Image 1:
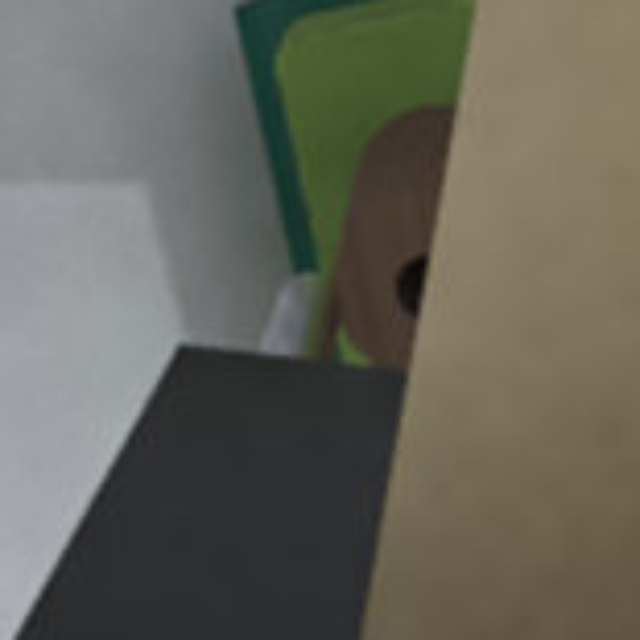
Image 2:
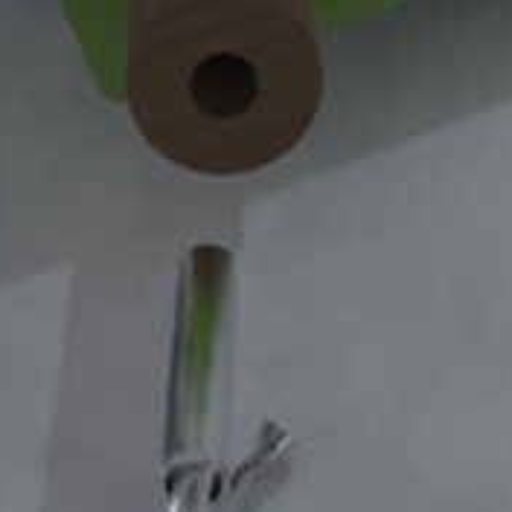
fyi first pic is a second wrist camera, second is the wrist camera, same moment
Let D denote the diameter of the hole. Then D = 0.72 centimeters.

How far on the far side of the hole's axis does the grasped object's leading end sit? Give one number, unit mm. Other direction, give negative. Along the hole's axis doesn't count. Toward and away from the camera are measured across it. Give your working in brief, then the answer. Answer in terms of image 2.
Image 2: leading end at [208, 268], hole at [224, 85]
Image 1: leading end at [310, 303], hole at [430, 287]
Let g be the gap along the axis, d the offset away from image 2's camera, and s the offset to the right in image 2
s ≈ -2.3 mm
In image 2 it looks 17.4 mm out along the axis: 0.43 g + 0.9 d + 0.01 s = 17.4
In image 1 it looks -11.2 mm across the axis (right is positive): -1.0 d - 0.03 s = -11.2
Solving: g = 16.9 mm, d = 11.3 mm
=> 11.3
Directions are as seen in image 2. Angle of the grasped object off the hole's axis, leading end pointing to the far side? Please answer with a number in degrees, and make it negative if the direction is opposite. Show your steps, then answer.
Leading end at [208, 268]
30 mm back along its center line: [195, 449]
If it were straight, that would be at [213, 450]
The difference has a component of 1.0 px to the near side
At about 9.13 px/mm, that's 1.0 / 9.13 = 0.1 mm
Its tail end leans asin(0.1 / 30) = 0° that way
=> 0
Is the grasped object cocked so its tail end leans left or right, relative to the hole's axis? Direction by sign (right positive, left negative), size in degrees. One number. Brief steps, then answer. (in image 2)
Leading end at [208, 268]
30 mm back along its center line: [195, 449]
If it were straight, that would be at [213, 450]
The difference has a component of 17.9 px left
At about 11.53 px/mm, that's 17.9 / 11.53 = 1.6 mm
Its tail end leans asin(1.6 / 30) = 3° that way, so its leading end points right
=> -3
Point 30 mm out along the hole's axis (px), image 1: [422, 384]
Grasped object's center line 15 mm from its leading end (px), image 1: [299, 344]
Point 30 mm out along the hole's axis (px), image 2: [231, 234]
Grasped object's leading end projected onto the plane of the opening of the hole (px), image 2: [206, 185]
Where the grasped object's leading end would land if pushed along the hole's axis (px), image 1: [323, 253]
